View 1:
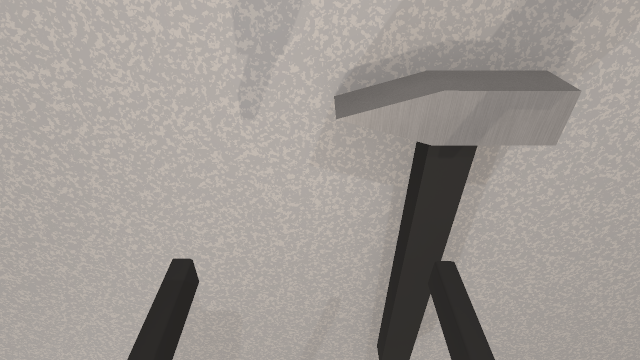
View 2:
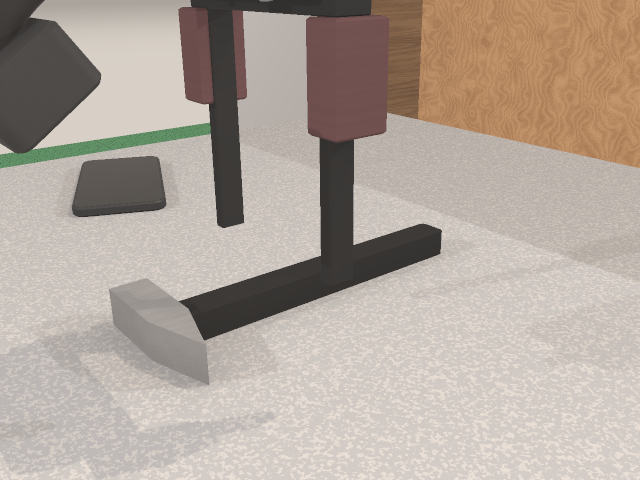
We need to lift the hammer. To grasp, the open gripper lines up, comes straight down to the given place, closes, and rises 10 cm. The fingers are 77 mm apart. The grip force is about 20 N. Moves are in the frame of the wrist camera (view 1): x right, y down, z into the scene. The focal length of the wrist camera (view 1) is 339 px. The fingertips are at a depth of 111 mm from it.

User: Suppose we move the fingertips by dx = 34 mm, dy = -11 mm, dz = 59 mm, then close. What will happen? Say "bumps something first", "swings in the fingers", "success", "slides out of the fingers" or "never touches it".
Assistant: swings in the fingers

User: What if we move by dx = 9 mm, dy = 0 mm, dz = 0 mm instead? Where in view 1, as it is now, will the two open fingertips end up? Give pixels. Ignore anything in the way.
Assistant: (224, 271) and (459, 273)

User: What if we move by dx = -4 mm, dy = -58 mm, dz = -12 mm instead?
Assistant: (168, 84) and (431, 89)

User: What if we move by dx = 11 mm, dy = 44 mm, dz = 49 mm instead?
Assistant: (257, 336) and (419, 338)

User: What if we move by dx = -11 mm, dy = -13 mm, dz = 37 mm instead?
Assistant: (200, 219) and (377, 221)

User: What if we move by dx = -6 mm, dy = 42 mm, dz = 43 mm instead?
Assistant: (216, 338) and (386, 339)

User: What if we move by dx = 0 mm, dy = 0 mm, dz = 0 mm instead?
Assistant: (196, 270) and (430, 273)

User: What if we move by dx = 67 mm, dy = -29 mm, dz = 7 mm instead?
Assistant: (394, 180) and (613, 183)
